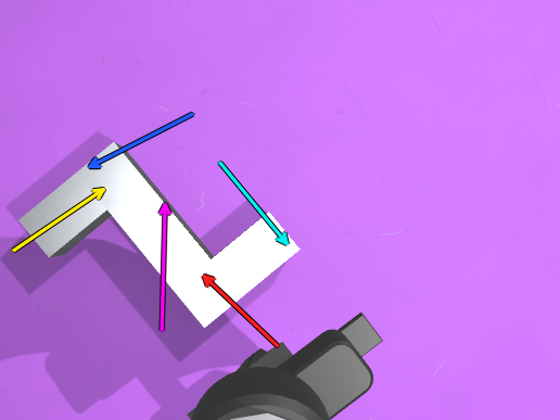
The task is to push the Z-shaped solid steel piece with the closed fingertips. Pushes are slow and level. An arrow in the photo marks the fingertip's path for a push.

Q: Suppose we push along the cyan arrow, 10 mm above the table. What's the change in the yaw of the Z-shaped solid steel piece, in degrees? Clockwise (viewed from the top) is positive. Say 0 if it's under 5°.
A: 15
